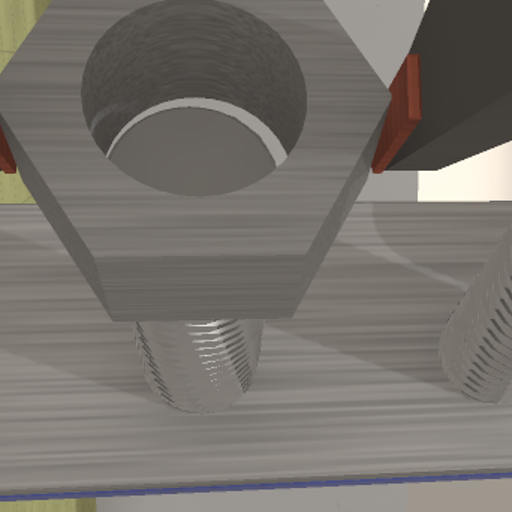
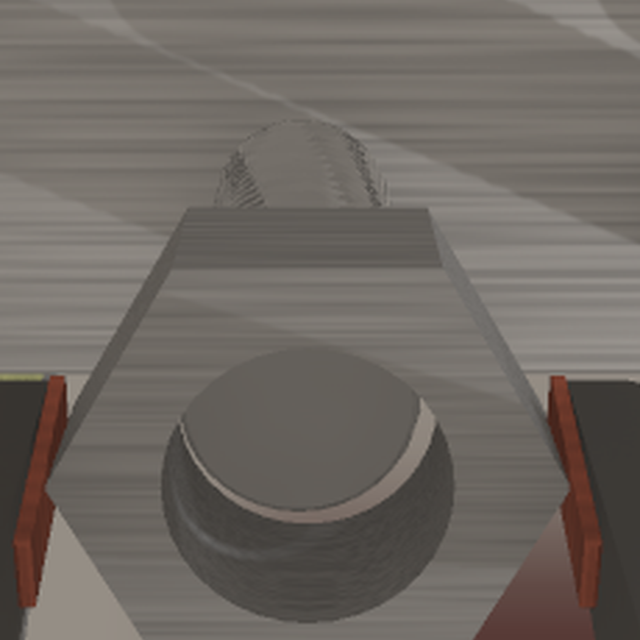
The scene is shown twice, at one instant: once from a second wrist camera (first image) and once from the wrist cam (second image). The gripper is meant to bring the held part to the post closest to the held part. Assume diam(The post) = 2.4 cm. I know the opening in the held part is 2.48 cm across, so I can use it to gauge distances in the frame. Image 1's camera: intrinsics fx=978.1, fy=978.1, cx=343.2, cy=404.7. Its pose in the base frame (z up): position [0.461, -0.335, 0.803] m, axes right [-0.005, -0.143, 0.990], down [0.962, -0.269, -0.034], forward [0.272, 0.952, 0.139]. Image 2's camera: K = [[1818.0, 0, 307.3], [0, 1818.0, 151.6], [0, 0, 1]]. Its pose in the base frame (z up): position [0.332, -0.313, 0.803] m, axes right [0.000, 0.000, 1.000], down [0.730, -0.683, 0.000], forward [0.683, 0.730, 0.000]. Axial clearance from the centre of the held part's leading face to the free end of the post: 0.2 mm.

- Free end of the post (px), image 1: (192,182)
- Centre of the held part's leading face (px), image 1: (198,181)
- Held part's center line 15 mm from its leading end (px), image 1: (196,120)
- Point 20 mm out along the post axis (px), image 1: (188,97)
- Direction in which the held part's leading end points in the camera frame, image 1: [-0.13, 0.26, 0.96]
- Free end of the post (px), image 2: (298,401)
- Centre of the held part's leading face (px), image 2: (307,402)
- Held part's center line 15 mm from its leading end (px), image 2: (307,463)
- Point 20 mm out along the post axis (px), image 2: (297,485)
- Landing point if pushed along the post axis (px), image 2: (307,401)
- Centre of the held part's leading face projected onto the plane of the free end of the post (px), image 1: (198,182)
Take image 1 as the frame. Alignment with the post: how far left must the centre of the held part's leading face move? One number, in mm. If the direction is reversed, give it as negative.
1
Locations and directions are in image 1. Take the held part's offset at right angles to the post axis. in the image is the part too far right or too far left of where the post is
too far right
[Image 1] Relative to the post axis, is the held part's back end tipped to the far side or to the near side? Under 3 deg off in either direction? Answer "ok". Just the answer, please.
ok
